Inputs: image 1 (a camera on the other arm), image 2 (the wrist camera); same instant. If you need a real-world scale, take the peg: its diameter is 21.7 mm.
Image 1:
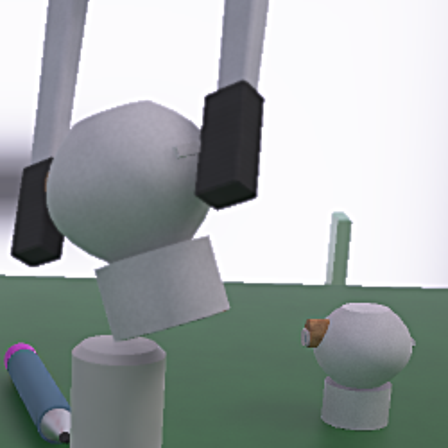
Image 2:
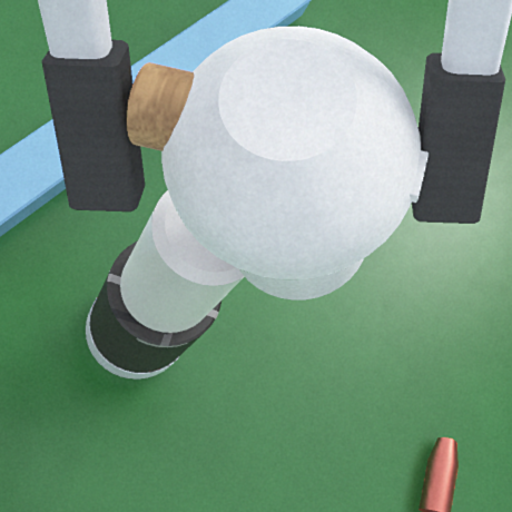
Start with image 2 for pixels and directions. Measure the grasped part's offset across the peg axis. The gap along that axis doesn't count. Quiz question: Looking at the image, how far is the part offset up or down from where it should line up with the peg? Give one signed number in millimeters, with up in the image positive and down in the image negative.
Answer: -1.6 mm
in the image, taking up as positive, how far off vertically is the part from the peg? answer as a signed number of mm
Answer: -1.6 mm
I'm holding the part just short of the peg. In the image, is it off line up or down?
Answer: down
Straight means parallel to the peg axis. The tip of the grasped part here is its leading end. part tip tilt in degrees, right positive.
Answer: 22
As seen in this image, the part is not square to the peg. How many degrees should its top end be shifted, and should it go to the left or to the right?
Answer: 22 degrees, to the right
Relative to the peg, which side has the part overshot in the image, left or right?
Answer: Right
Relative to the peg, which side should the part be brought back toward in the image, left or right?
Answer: Left
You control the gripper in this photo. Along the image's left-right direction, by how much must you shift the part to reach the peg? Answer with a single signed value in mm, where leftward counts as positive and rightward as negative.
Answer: +14.7 mm
